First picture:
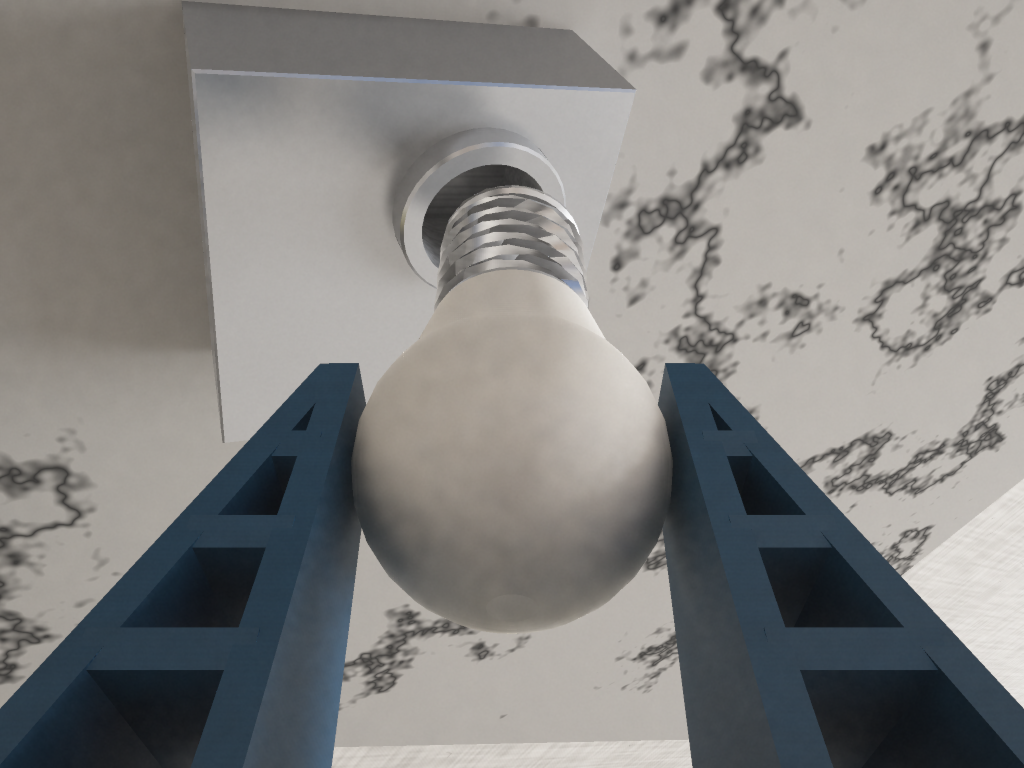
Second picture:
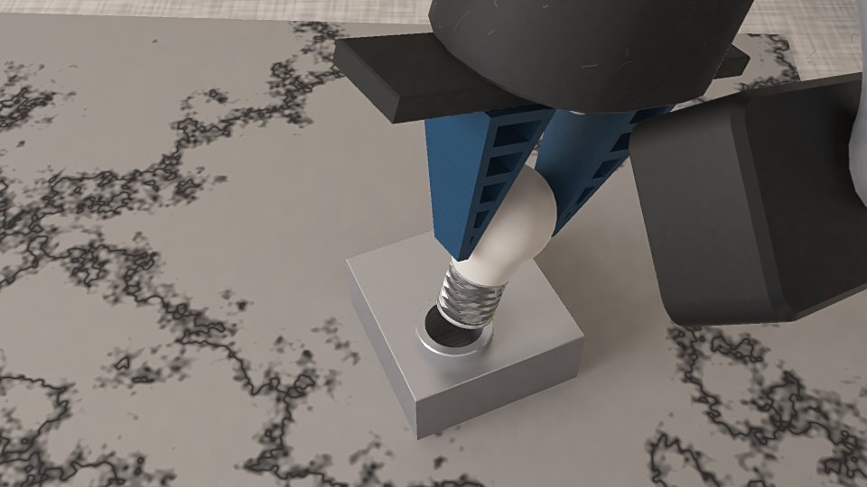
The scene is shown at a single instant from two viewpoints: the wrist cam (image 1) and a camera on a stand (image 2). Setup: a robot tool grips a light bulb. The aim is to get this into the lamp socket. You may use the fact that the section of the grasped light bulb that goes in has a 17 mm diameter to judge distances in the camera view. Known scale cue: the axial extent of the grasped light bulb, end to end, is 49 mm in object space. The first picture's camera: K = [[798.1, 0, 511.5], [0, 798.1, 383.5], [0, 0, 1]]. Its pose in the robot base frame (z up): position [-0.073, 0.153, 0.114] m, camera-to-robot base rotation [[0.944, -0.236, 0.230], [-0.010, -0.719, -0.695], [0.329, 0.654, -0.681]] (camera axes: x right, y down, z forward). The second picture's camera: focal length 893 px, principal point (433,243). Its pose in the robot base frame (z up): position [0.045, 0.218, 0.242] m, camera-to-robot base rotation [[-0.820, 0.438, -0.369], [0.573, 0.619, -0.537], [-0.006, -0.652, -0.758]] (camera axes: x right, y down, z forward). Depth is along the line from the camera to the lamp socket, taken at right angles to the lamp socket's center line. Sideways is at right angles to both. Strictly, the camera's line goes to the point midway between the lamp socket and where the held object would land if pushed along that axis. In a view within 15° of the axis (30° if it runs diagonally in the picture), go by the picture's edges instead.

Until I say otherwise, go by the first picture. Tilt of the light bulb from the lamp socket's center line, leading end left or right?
right
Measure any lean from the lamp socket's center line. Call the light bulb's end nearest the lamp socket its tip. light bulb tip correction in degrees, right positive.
-17
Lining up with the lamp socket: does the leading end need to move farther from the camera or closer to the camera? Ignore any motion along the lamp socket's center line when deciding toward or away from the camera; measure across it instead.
farther
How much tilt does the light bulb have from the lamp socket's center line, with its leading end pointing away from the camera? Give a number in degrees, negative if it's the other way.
8
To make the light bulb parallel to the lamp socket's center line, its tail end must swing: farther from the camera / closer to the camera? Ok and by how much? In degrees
8 degrees farther
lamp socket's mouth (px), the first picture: (486,225)
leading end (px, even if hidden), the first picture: (512,244)
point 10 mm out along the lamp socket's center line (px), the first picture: (510,267)
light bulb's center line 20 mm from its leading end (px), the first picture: (512,355)
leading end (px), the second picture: (464,309)
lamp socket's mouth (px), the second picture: (454,322)
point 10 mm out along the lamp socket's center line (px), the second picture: (454,302)
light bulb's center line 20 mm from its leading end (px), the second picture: (485,256)
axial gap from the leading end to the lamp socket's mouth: 0.0111 m
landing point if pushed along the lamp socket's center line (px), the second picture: (463,332)
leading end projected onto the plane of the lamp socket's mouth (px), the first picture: (483,198)
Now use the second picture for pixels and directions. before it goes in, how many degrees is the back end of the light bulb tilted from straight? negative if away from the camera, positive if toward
-12°
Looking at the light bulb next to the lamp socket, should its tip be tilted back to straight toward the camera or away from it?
Its tip should be tilted back away from the camera.
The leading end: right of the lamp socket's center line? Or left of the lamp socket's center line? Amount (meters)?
0.0026 m right
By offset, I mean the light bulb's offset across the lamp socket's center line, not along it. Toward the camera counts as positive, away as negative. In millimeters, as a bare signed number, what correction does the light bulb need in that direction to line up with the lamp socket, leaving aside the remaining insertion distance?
-3.2
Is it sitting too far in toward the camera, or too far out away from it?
Too far in toward the camera
